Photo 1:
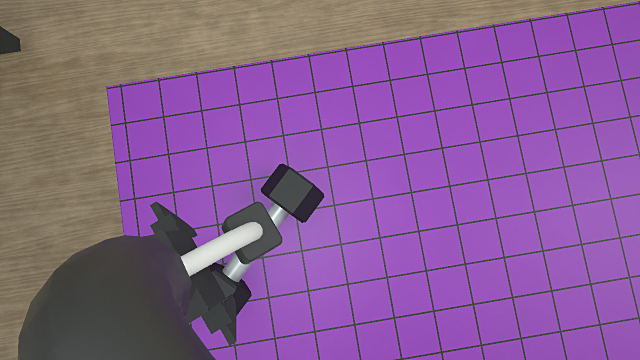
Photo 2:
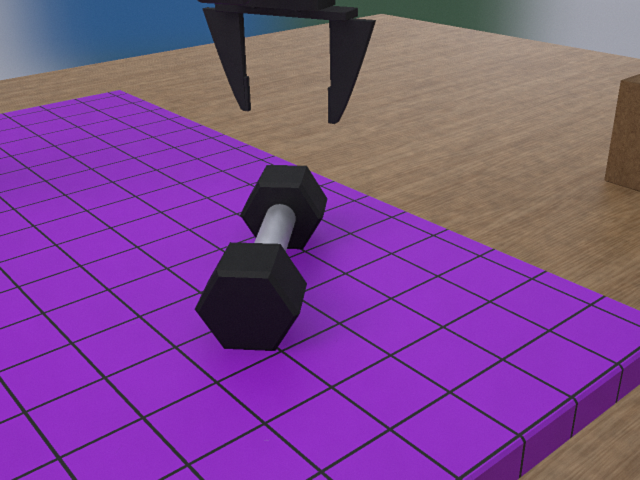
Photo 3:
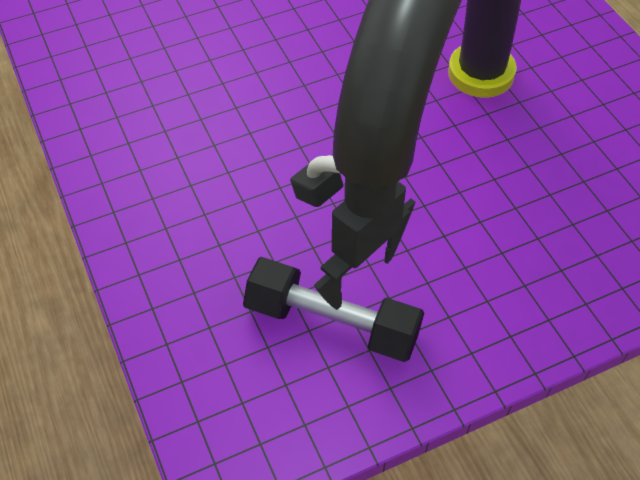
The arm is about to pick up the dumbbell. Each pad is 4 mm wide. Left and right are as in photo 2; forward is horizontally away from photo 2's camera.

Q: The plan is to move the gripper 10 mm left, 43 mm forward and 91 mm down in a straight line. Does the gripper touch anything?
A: Yes
